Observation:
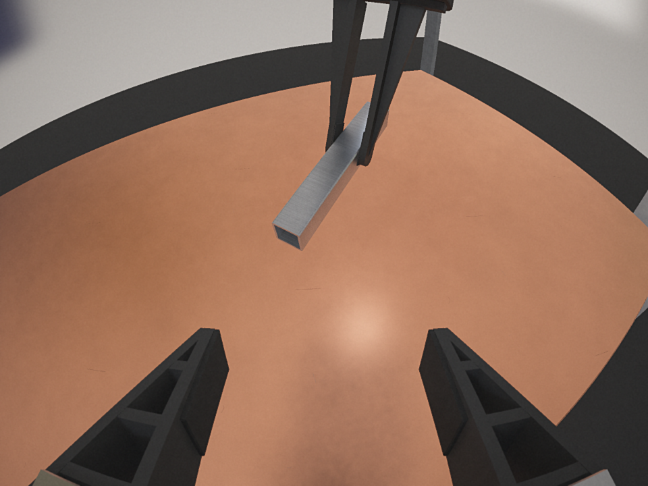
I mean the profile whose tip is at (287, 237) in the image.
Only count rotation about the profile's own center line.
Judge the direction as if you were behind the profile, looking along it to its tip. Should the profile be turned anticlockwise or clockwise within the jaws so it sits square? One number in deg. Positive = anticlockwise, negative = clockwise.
-5
